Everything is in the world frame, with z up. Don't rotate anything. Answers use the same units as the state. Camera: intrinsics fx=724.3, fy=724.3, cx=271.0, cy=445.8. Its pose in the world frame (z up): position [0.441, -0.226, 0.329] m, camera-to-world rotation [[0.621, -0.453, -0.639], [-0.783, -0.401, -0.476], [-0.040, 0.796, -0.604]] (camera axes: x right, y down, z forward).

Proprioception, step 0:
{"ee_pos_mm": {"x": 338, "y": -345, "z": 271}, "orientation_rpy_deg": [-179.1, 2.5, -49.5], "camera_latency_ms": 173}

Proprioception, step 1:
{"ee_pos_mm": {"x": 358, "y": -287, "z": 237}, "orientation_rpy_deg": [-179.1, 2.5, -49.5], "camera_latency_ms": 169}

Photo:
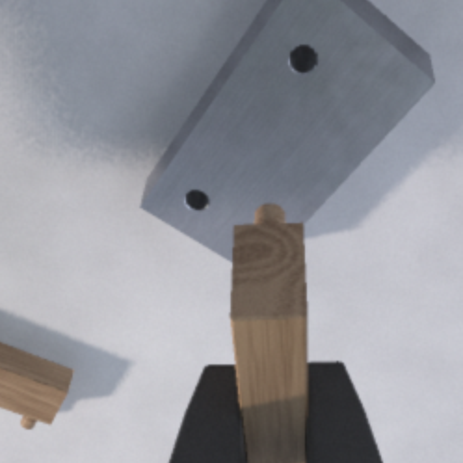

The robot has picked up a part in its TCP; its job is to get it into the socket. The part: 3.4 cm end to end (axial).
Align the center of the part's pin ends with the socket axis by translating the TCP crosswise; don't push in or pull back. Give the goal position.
{"x": 358, "y": -276, "z": 237}
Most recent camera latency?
169 ms
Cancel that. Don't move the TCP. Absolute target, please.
{"x": 358, "y": -287, "z": 237}
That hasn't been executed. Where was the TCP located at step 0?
{"x": 338, "y": -345, "z": 271}
